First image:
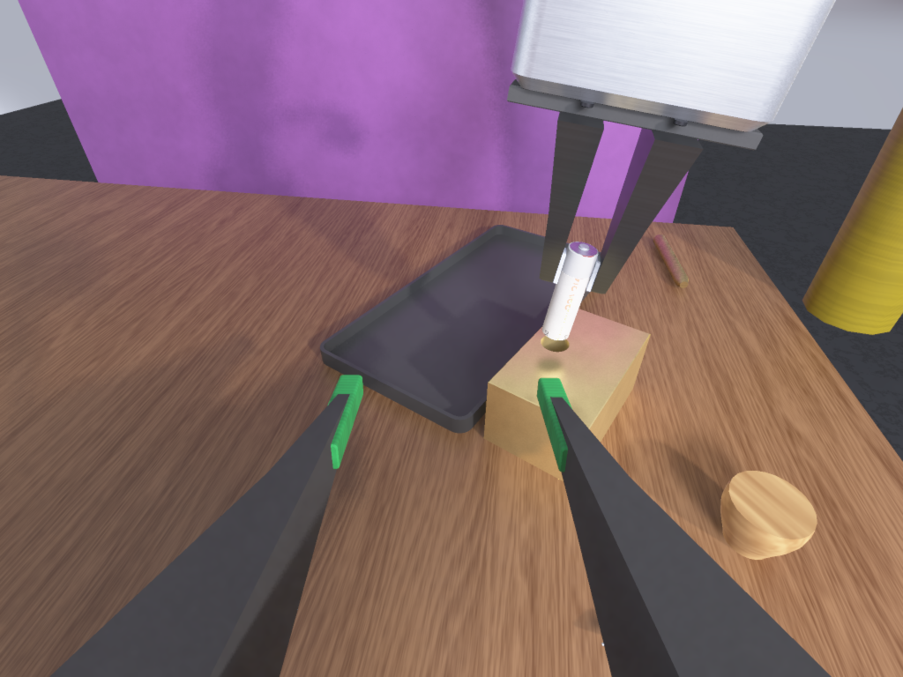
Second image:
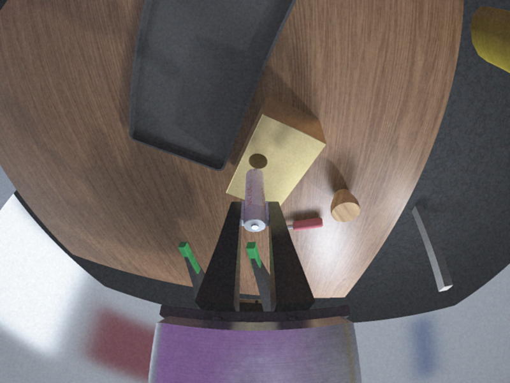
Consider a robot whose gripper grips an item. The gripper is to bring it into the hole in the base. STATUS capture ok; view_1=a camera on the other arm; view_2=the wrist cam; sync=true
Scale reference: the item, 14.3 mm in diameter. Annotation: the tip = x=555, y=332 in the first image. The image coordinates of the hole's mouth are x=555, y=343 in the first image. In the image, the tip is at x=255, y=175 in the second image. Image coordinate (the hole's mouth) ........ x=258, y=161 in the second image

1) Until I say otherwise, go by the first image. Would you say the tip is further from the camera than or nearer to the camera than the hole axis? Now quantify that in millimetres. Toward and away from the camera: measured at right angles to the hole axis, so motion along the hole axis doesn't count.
5.6 mm nearer
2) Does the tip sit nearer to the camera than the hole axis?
Yes
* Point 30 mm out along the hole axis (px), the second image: x=253, y=185
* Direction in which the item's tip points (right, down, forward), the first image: [-0.13, 0.77, 0.63]
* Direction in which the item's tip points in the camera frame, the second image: [0.00, -0.69, 0.72]
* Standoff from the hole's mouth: 11.3 mm
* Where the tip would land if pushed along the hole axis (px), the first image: x=552, y=348
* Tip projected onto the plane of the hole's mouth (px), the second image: x=256, y=166
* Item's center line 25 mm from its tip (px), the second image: x=255, y=197
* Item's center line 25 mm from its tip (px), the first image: x=568, y=293
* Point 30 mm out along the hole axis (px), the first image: x=563, y=297
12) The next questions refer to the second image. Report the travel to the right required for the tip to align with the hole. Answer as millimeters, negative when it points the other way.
0.3
